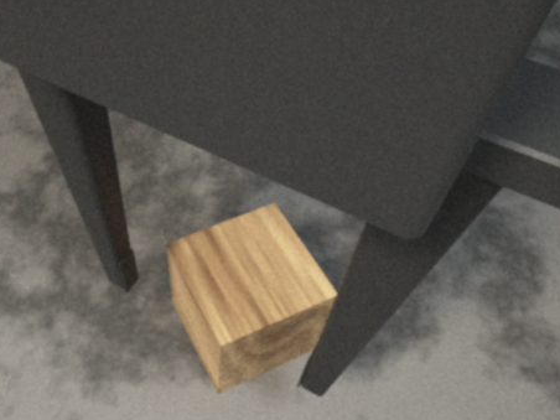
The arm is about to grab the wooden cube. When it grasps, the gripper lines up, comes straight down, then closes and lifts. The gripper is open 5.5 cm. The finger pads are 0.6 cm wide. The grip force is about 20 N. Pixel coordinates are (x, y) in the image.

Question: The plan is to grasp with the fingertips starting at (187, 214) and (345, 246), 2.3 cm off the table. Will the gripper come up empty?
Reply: Yes.
